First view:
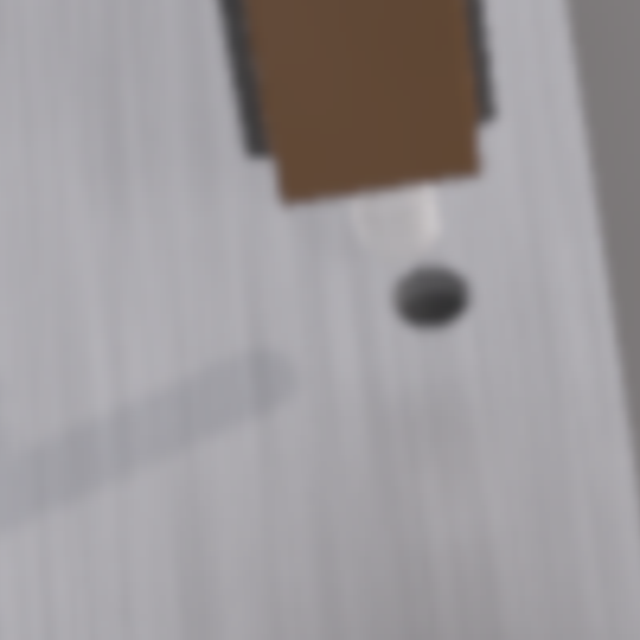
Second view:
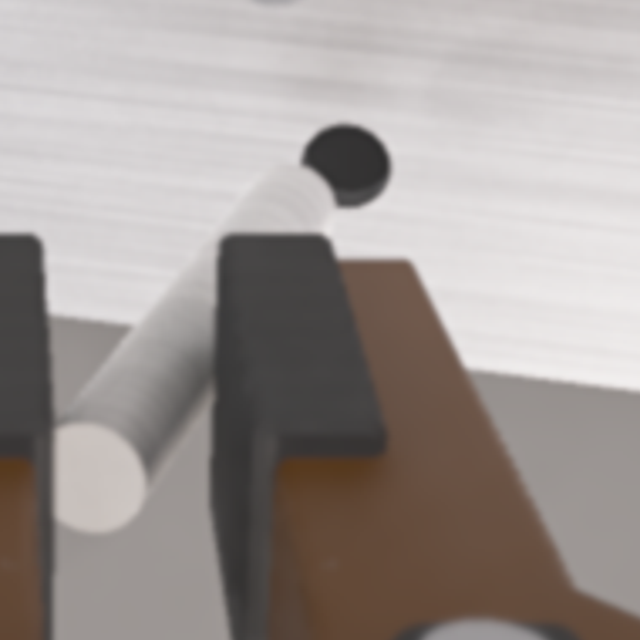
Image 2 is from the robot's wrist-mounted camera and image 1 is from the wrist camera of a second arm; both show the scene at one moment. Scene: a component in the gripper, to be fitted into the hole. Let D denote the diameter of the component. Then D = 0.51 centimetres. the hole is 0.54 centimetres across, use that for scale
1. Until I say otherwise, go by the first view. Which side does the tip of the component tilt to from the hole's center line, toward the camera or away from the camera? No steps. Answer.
Away
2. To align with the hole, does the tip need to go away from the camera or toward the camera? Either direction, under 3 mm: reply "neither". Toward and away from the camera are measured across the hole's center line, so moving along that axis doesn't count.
neither
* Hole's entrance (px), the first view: (431, 297)
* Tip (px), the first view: (397, 227)
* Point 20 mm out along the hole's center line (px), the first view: (405, 113)
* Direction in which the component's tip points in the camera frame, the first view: [0.02, 0.37, 0.93]
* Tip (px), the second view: (289, 208)
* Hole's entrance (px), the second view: (345, 166)
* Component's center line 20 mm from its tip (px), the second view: (195, 334)
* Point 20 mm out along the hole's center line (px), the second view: (310, 301)
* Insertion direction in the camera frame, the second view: [0.21, -0.36, 0.91]
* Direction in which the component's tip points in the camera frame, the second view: [0.33, -0.31, 0.89]
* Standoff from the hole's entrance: 11 mm
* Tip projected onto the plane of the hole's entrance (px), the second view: (310, 138)
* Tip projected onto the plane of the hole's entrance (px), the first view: (412, 326)
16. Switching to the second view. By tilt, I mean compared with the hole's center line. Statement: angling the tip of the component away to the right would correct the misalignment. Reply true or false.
false
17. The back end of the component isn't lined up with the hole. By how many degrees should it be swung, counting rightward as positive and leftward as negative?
+8°
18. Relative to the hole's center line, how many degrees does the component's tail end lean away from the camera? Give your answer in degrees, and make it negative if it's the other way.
-1
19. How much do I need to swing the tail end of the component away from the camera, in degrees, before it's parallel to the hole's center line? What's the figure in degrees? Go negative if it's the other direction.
+1
